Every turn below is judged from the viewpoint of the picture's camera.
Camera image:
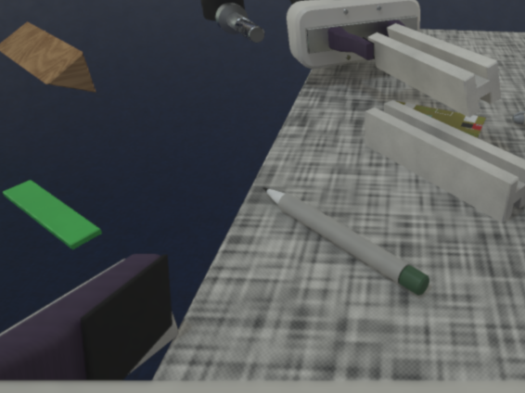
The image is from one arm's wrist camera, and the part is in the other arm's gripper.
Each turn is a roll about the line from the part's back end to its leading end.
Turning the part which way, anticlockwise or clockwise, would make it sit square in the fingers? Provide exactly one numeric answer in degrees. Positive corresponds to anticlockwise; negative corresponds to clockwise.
-16
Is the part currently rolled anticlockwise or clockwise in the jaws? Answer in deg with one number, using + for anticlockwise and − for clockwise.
+16
